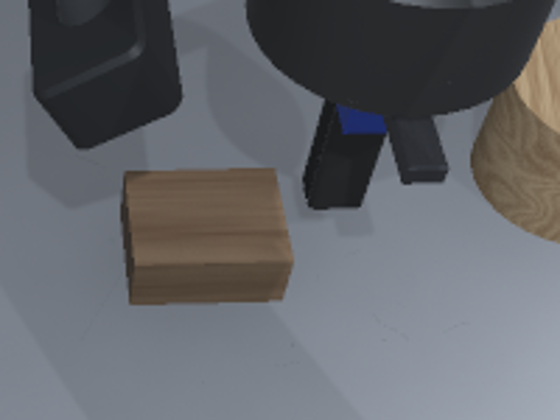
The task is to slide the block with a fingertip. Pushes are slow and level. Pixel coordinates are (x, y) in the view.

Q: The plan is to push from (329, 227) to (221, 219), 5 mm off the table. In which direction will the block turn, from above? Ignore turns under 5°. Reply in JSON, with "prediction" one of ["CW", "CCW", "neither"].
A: {"prediction": "CCW"}
